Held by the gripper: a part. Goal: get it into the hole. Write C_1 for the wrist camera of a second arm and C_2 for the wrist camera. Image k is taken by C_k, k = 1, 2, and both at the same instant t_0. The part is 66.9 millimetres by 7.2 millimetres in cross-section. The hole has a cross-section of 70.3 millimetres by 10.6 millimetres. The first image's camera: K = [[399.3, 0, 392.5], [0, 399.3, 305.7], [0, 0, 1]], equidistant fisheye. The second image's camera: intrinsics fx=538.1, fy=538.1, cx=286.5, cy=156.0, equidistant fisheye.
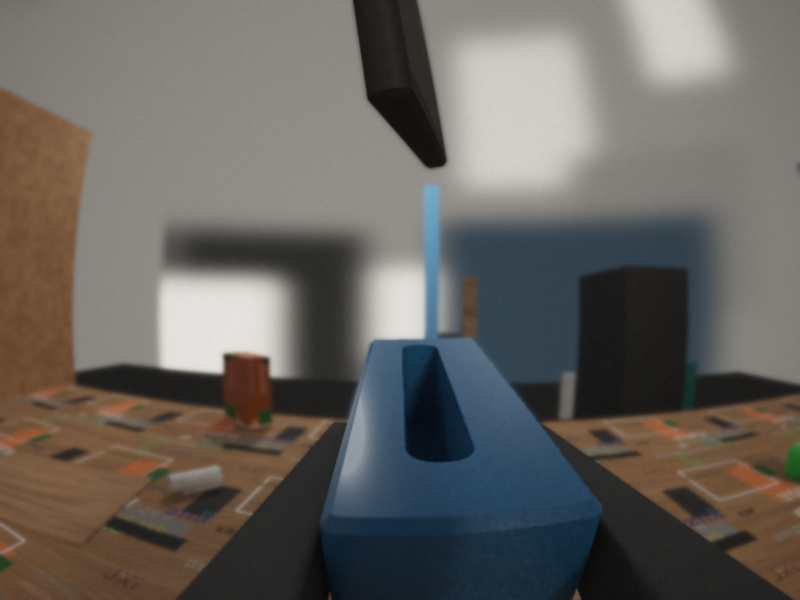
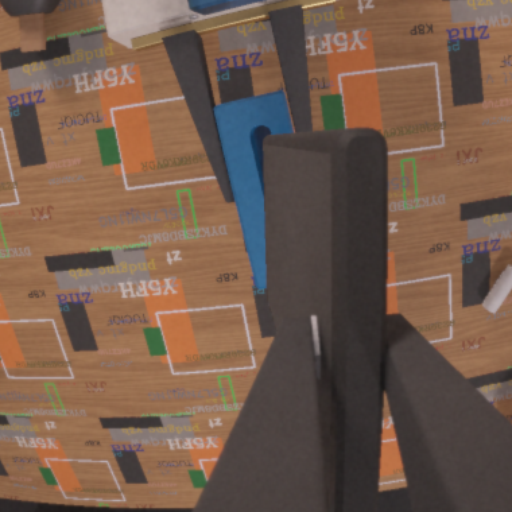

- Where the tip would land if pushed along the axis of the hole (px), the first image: (423,378)
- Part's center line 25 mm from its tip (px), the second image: (280,231)

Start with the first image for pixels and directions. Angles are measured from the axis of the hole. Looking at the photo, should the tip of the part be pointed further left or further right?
It should be pointed further left.

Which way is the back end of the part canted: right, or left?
It's canted left.
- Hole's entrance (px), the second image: (274,196)
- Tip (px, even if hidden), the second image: (273,220)
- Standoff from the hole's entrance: 53 mm

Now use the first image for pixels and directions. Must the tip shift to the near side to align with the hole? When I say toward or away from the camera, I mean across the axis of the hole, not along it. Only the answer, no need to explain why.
Yes
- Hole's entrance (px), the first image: (426,382)
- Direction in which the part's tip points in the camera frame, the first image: [0.14, 0.98, 0.15]

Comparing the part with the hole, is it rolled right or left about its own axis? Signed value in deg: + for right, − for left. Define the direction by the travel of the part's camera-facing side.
-12

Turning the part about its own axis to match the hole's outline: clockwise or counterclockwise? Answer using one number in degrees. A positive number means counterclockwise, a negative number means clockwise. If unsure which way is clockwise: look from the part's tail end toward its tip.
12

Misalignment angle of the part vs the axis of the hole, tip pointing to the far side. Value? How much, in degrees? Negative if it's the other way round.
1
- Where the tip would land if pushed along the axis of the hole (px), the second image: (277,200)
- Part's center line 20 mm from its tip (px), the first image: (408,66)
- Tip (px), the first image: (421,145)

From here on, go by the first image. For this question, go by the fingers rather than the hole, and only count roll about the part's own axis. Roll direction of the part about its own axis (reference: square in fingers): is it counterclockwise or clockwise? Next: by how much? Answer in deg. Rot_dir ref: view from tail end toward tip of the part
0 degrees
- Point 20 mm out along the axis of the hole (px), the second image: (273,202)
